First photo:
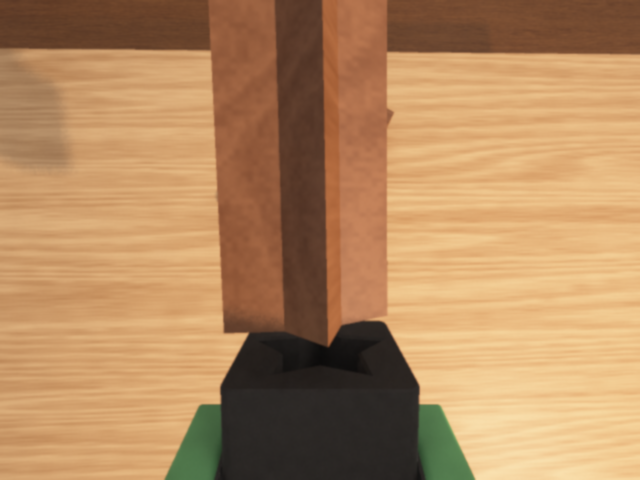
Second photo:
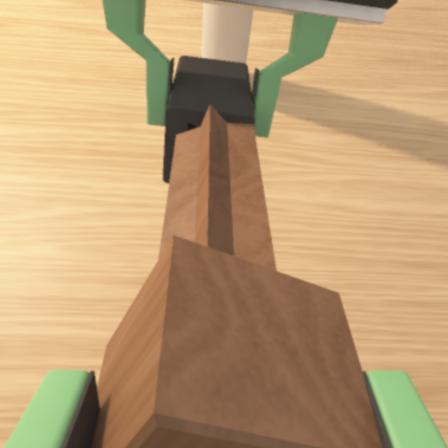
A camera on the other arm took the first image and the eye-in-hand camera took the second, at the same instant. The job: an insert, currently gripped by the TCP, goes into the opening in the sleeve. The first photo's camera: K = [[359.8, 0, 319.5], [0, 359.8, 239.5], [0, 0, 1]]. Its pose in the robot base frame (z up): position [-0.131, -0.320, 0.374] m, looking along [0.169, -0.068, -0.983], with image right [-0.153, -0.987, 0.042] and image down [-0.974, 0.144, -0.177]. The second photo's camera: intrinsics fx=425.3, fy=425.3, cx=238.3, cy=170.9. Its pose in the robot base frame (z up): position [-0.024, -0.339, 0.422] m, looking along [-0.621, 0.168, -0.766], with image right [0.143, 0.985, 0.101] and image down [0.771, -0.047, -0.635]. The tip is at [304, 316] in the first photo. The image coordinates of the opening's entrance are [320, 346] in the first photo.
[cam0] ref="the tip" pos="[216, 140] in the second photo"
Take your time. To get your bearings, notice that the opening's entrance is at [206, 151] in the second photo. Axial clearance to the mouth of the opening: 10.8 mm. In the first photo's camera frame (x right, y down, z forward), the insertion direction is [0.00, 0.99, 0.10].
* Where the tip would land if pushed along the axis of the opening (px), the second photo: [217, 126]
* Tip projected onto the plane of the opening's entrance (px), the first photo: [304, 372]
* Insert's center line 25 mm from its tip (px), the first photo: [301, 178]
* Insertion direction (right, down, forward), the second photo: [-0.03, -0.56, 0.83]
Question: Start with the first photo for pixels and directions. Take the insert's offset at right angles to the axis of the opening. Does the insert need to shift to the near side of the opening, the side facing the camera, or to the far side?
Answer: far
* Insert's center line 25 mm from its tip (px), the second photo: [217, 179]
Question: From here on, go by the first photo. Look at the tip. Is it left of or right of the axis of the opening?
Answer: Left
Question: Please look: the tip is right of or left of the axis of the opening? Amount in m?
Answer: Left, 0.0031 m
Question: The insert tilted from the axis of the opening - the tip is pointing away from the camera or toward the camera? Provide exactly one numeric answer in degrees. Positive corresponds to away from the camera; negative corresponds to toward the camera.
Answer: 0
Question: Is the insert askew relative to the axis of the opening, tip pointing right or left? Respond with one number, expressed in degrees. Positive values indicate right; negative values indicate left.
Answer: 1
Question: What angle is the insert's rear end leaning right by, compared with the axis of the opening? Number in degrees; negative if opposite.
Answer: -1
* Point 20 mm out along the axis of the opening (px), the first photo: [320, 257]
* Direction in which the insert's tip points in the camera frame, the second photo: [-0.05, -0.57, 0.82]
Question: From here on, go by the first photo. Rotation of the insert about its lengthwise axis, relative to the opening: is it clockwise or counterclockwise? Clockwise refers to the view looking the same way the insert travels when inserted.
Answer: Clockwise
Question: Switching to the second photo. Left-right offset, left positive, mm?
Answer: -3.7 mm
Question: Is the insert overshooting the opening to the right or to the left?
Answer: right
